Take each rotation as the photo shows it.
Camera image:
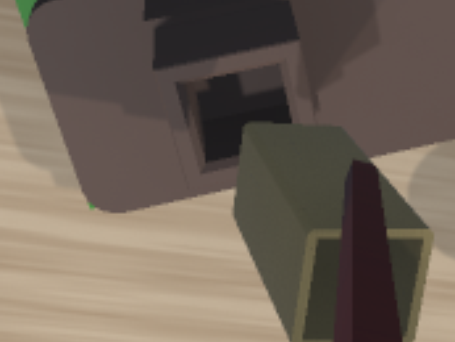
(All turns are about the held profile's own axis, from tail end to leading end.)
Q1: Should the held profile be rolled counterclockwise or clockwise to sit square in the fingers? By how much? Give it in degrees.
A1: 4° clockwise
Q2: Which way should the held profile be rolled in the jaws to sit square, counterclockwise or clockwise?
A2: clockwise
